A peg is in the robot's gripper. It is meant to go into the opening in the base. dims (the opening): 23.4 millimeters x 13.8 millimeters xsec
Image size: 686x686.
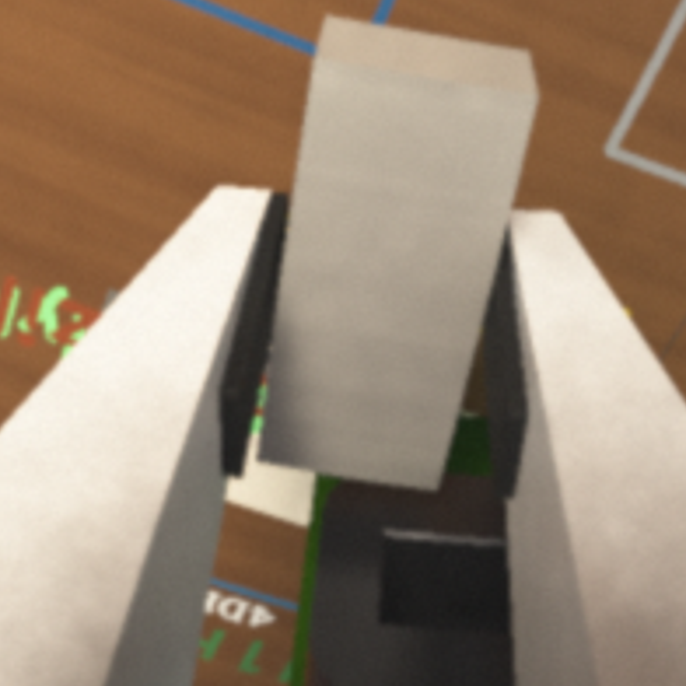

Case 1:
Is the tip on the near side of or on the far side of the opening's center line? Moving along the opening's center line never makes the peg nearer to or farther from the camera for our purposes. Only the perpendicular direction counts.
far side
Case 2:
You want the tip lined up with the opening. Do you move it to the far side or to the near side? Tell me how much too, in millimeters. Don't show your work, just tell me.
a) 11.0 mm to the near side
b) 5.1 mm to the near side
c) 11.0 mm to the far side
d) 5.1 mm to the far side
a
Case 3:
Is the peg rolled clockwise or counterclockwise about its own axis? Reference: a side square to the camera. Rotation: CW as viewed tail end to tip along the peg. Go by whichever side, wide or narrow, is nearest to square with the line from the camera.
counterclockwise
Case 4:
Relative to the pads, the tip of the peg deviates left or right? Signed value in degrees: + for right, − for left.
-6
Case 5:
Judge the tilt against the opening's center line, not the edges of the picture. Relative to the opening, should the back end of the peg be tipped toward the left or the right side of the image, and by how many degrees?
Toward the left side, 3 degrees
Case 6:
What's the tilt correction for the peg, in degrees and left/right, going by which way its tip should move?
3° right
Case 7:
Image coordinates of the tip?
[349, 445]
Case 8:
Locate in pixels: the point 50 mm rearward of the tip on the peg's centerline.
[426, 58]
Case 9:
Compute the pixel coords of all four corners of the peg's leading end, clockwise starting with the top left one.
[267, 400], [436, 427], [437, 490], [255, 462]
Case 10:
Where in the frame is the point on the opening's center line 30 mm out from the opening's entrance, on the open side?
[535, 387]
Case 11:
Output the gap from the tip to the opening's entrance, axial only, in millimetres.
8.1 mm
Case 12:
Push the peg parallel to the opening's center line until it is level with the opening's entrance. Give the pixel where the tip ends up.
[343, 492]
